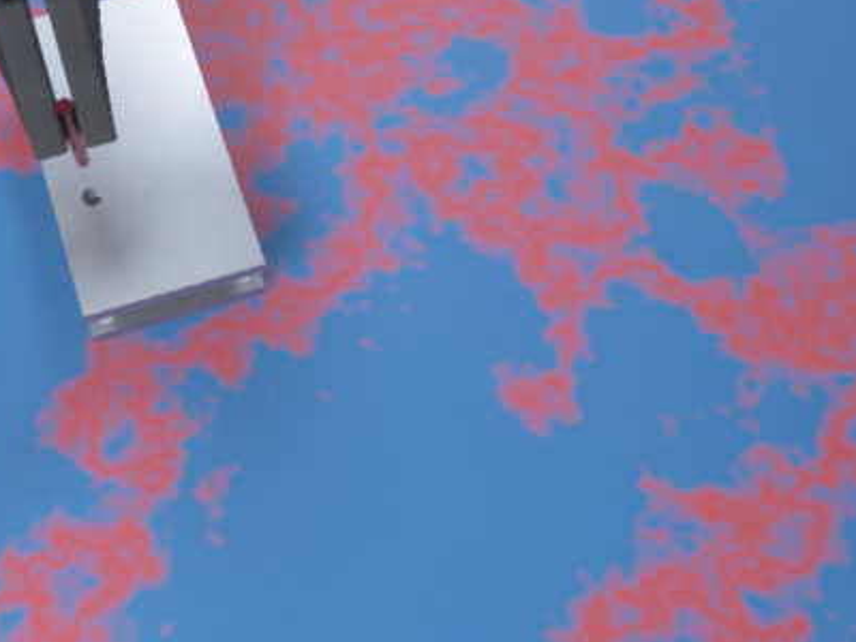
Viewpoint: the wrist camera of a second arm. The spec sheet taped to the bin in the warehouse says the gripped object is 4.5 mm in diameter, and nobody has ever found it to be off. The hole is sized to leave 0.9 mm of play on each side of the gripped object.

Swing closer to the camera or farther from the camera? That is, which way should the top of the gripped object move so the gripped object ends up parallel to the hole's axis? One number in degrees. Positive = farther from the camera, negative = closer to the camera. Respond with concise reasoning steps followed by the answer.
If it were straight, the gripped object would be seen about 29° from end-on
It's seen about 21° from end-on
Its top leans 29 - 21 = 8° closer to the camera, so its lower end points farther from the camera
So: +8
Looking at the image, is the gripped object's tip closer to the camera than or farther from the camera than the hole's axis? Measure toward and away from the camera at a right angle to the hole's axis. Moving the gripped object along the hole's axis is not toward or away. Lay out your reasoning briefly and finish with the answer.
Lower end at (82, 160), hole at (92, 196)
Gap along the axis ≈ 17.3 mm
Pushed straight in, it lands at (91, 187)
Its miss has a component of 9.2 px farther from the camera
Scale that way ≈ 2.93 px/mm
Offset = 9.2 / 2.93 = 3.1 mm
So: farther
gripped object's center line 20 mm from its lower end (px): (74, 134)
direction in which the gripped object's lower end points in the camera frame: [-0.03, 0.21, 0.98]
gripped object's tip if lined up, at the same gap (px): (83, 170)
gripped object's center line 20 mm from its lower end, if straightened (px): (71, 125)
